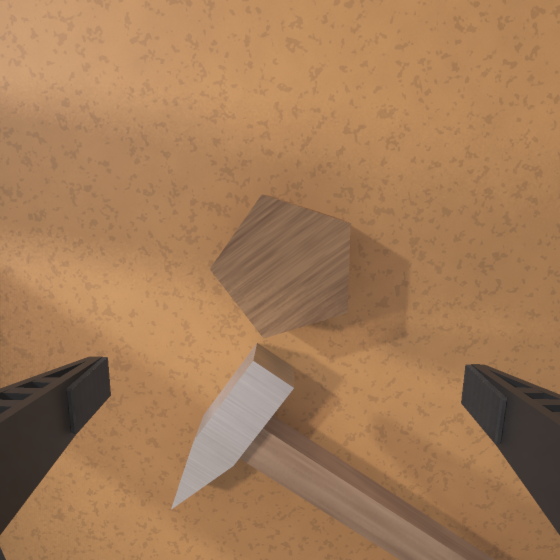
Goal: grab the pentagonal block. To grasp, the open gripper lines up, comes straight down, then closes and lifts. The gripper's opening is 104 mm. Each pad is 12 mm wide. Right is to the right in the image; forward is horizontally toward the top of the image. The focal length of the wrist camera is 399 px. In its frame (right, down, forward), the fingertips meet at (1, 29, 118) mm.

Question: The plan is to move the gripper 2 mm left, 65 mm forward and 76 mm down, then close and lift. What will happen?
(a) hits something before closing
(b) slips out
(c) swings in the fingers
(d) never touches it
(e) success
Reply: d

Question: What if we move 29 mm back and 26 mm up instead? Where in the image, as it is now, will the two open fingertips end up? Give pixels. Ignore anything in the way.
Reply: (74, 532) and (497, 544)
